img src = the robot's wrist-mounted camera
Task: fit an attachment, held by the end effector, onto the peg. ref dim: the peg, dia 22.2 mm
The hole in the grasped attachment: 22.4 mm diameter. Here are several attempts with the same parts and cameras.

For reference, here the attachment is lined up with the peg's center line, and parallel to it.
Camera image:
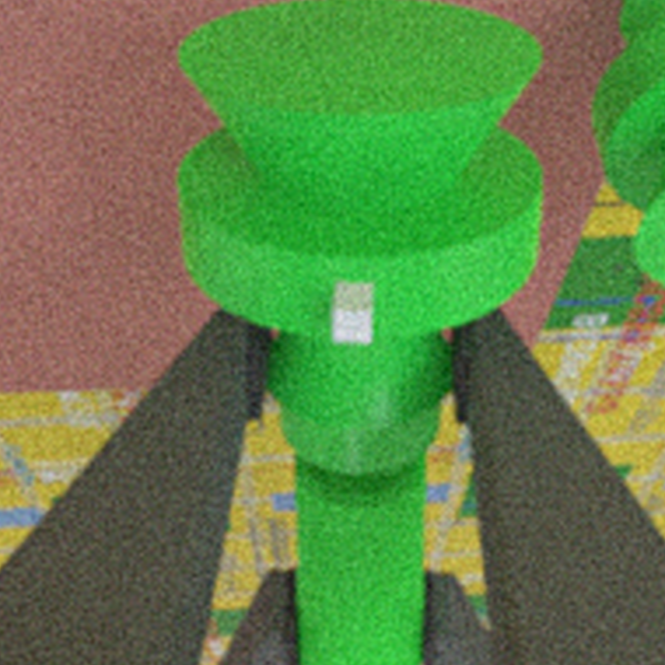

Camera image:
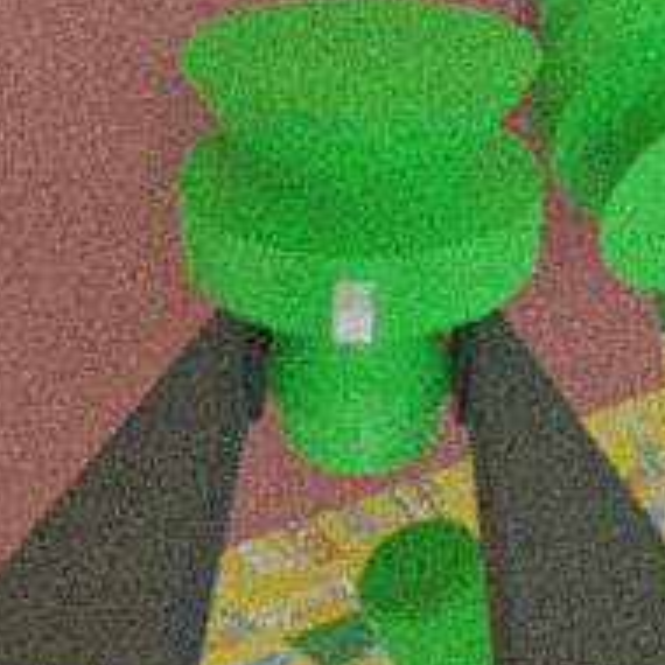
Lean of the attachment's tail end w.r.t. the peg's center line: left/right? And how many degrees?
21.2° right
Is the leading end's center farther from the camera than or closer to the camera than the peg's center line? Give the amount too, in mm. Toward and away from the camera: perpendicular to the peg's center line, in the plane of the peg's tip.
6 mm farther
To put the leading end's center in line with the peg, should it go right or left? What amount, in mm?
3 mm left
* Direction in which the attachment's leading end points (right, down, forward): [0.00, 0.91, 0.41]

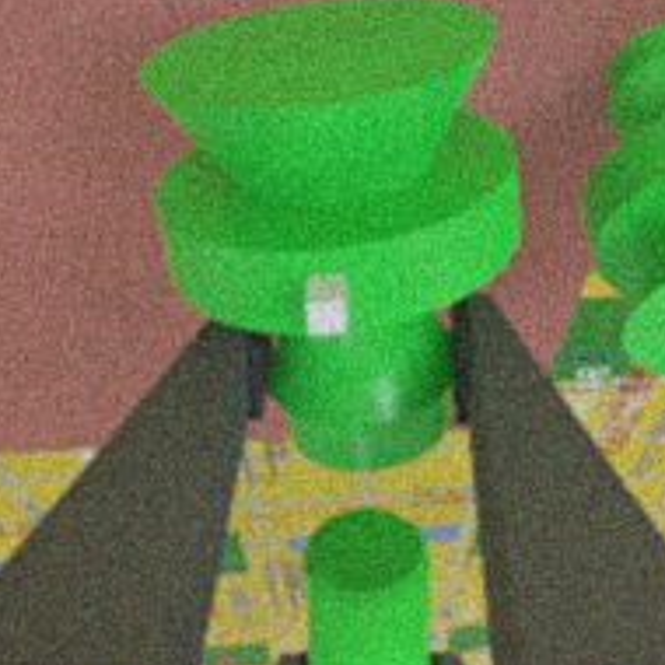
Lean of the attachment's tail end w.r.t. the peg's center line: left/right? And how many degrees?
5.5° left
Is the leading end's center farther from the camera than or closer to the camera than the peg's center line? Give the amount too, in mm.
1 mm closer
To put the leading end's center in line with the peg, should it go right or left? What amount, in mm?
1 mm left
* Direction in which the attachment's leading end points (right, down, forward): [0.12, 0.92, 0.39]

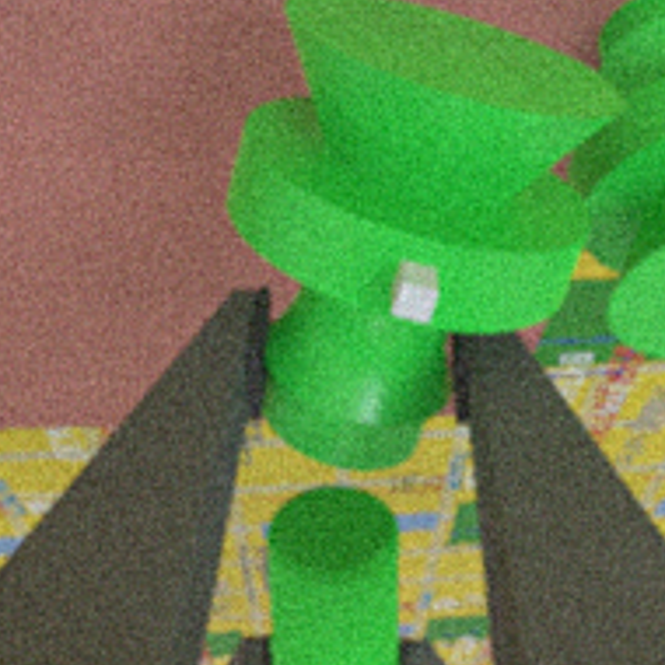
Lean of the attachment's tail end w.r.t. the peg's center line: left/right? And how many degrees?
15.3° right
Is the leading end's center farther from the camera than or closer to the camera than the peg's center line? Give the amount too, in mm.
3 mm farther
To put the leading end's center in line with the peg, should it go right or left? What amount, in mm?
1 mm left
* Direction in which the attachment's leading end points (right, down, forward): [-0.26, 0.91, 0.33]

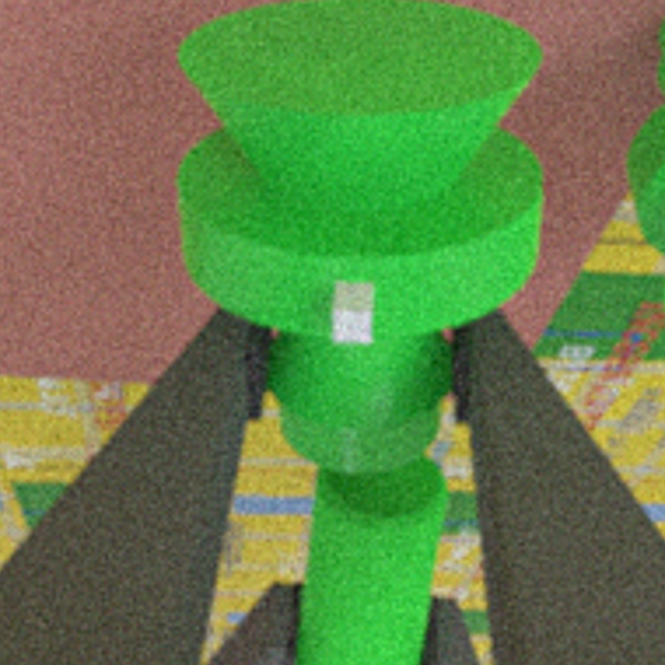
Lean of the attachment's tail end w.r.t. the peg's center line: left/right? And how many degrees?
5.8° left
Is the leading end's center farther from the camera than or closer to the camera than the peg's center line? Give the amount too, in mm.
0 mm
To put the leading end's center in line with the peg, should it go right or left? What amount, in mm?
5 mm right
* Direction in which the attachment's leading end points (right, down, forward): [0.00, 0.91, 0.41]
